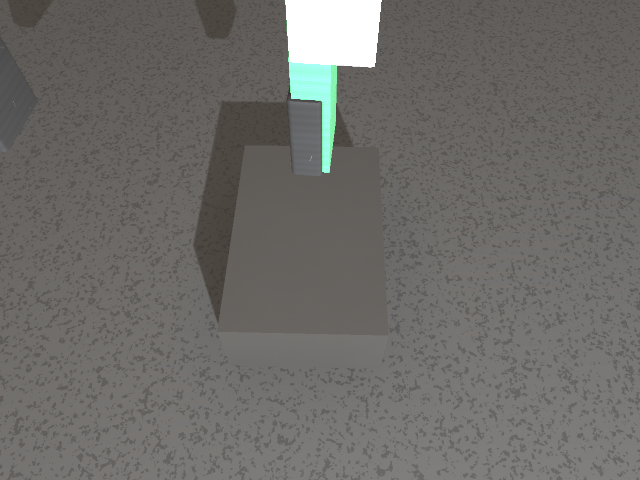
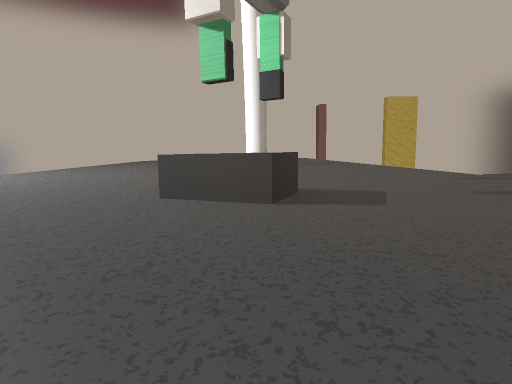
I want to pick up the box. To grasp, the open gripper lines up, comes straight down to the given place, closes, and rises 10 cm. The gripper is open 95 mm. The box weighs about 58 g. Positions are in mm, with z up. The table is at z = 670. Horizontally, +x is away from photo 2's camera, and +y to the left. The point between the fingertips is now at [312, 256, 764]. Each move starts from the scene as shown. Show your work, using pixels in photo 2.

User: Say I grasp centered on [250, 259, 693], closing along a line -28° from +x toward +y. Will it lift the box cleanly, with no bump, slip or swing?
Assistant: Open fingertips: [208, 172] and [269, 165]
Their height above the table: 23 mm
Way in: clear.
The fingers overlap it by 12 mm from their tips.
Width at the pads: 65 mm
Once gripped, the pads press on it head-on.
Weight: about 58 g
Center of mass: [230, 174], 18 mm horizontally from the middle of where it's gripped
The pads can hold that.
Answer: Yes

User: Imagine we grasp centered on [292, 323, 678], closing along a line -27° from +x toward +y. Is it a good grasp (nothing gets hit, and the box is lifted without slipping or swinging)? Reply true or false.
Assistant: Open fingertips: [139, 189] and [208, 179]
Their height above the table: 8 mm
Way in: clear.
The fingers overlap it by 28 mm from their tips.
Width at the pads: 65 mm
Once gripped, the pads press on it head-on.
Weight: about 58 g
Center of mass: [230, 174], 49 mm horizontally from the middle of where it's gripped
The pads can hold that.
Answer: true

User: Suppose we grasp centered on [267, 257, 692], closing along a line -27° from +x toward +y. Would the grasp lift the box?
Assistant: Open fingertips: [216, 172] and [270, 165]
Their height above the table: 22 mm
Way in: clear.
The fingers overlap it by 13 mm from their tips.
Width at the pads: 67 mm
Once gripped, the pads press on it head-on.
Weight: about 58 g
Center of mass: [230, 174], 12 mm horizontally from the middle of where it's gripped
The pads can hold that.
Answer: Yes.

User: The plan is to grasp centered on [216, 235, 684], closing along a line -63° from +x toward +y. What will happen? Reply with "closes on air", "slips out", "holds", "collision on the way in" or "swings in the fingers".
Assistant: Open fingertips: [213, 189] and [331, 180]
Their height above the table: 14 mm
Way in: clear.
The fingers overlap it by 22 mm from their tips.
They meet a corner or a slope.
That's too steep for friction to hold.
Answer: slips out

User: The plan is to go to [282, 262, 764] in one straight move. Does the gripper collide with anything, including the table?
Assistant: Path of the gripper's tip: [248, 91] to [240, 85]
Height above the table: 94 mm to 94 mm
Nothing is in the way.
Answer: No

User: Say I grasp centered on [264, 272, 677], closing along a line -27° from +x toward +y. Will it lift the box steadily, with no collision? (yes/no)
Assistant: Open fingertips: [196, 194] and [256, 181]
Their height above the table: 7 mm
Way in: clear.
The fingers overlap it by 29 mm from their tips.
Width at the pads: 66 mm
Once gripped, the pads press on it head-on.
Weight: about 58 g
Center of mass: [230, 174], 1 mm horizontally from the middle of where it's gripped
The pads can hold that.
Answer: yes

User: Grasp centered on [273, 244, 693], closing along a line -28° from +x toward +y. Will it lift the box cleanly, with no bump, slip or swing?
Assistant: Open fingertips: [233, 171] and [283, 165]
Their height above the table: 23 mm
Way in: a finger hits the box at [247, 154].
Answer: No.

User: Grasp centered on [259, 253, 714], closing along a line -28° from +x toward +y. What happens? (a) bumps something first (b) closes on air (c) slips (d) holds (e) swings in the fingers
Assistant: Open fingertips: [219, 141] and [276, 143]
Their height above the table: 44 mm
Way in: clear.
Between the pads: nothing. They close 8 mm short of it.
Answer: b
